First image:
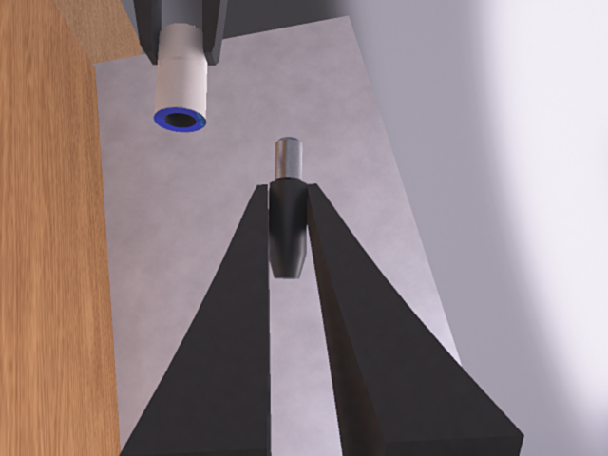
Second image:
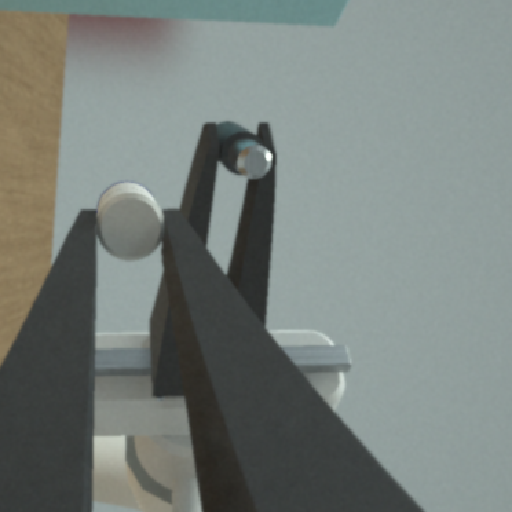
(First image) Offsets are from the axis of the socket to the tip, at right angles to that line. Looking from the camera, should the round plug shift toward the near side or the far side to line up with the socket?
Near side

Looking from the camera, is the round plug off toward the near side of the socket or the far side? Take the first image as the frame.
Far side

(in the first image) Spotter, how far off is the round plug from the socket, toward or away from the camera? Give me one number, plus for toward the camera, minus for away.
-9.1 mm

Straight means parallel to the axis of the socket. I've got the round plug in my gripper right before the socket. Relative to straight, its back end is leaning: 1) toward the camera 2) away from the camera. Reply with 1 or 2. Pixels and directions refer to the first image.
2

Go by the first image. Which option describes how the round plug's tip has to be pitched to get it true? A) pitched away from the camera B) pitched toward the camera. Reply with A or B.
A

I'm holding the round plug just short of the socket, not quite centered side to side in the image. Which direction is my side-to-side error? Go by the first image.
Rightward.
